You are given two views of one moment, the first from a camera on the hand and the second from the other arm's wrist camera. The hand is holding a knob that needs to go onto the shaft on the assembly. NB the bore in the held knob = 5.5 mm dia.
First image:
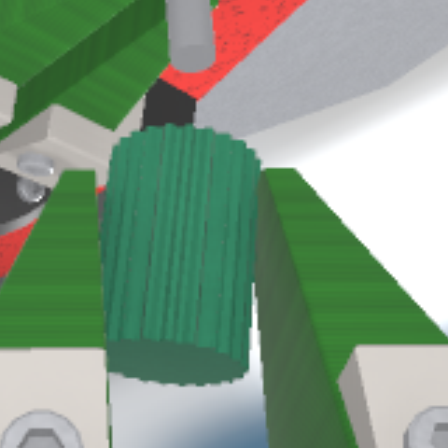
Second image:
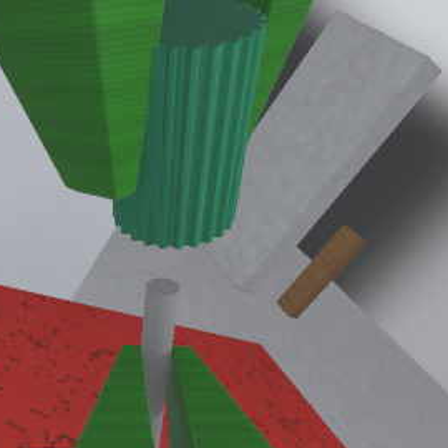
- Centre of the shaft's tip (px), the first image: (193, 58)
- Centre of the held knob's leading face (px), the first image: (185, 162)
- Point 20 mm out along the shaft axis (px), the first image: (207, 212)
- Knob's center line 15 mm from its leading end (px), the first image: (172, 290)
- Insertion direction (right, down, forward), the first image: [-0.02, -0.88, 0.47]
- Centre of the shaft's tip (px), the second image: (162, 286)
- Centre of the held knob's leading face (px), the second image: (173, 213)
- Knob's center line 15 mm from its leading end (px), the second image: (181, 98)
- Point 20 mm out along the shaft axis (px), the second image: (177, 151)
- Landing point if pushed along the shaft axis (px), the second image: (164, 294)
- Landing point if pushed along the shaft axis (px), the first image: (177, 68)

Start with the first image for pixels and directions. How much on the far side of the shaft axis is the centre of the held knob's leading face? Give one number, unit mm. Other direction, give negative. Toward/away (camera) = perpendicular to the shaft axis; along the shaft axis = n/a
2

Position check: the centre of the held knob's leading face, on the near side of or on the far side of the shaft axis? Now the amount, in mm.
2 mm to the far side

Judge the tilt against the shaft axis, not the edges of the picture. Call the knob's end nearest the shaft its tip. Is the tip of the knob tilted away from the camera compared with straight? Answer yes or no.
no

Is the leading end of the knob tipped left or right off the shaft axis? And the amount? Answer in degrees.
9° right

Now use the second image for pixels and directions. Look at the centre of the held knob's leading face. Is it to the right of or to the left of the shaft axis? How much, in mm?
0 mm

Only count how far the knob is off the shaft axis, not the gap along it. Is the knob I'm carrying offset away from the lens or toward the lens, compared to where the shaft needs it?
It's offset toward the lens.

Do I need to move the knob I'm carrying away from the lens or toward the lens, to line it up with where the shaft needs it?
I need to move it away from the lens.
